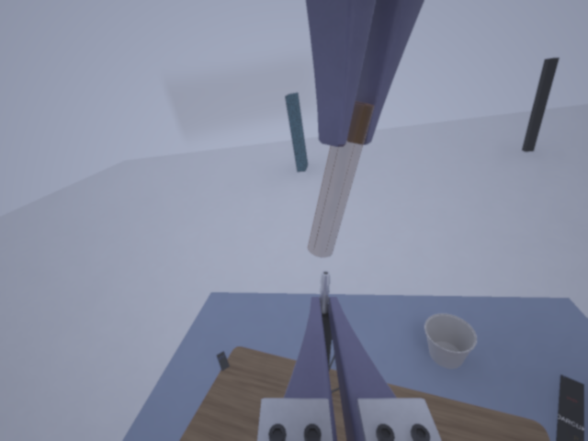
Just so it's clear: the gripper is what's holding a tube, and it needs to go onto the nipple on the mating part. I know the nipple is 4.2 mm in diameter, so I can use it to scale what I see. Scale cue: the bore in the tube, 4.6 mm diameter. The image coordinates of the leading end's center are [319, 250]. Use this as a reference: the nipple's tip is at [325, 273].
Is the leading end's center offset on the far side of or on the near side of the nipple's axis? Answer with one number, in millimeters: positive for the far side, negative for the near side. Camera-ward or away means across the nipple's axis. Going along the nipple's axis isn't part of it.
0

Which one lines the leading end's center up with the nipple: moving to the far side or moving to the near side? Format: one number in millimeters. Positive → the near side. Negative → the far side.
0

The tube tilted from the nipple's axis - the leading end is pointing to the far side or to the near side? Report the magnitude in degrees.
Far side, 1°

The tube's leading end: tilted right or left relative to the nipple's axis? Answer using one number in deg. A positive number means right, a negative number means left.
-9

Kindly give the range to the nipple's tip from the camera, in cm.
10.9 cm

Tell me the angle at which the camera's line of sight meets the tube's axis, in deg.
56°

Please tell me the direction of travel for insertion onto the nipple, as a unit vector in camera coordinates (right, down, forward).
[0.00, 0.88, 0.47]

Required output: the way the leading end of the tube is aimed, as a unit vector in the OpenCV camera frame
[-0.16, 0.86, 0.49]

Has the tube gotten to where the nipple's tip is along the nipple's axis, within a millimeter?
No

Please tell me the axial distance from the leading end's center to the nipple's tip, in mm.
11 mm

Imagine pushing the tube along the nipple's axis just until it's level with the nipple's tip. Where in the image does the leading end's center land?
[318, 273]

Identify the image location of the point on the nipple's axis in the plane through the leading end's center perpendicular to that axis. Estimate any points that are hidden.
[327, 250]

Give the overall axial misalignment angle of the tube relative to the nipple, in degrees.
9°
